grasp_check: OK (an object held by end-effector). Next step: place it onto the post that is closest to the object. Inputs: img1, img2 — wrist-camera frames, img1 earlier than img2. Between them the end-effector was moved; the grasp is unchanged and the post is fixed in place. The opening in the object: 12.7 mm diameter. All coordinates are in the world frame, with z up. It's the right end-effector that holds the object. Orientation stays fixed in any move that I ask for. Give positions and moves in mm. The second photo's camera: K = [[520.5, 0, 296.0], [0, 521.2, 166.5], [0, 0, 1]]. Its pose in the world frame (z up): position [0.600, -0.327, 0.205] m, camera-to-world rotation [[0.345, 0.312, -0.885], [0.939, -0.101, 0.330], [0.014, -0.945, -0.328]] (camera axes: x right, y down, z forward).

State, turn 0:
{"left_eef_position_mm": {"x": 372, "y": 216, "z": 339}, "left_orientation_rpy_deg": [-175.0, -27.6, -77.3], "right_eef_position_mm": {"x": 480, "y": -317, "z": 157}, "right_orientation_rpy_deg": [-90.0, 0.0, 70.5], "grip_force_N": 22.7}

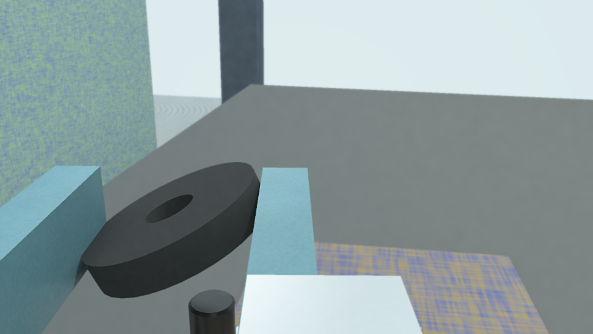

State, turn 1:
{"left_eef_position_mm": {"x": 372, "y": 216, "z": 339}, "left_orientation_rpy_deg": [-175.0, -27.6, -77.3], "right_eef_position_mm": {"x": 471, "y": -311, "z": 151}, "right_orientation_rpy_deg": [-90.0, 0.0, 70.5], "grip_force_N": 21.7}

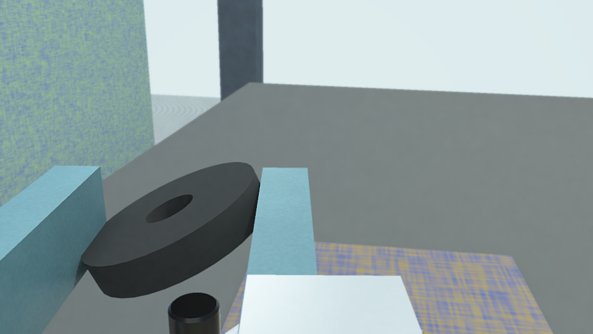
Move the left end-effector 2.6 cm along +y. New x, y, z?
{"x": 372, "y": 242, "z": 339}
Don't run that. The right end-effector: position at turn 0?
{"x": 480, "y": -317, "z": 157}
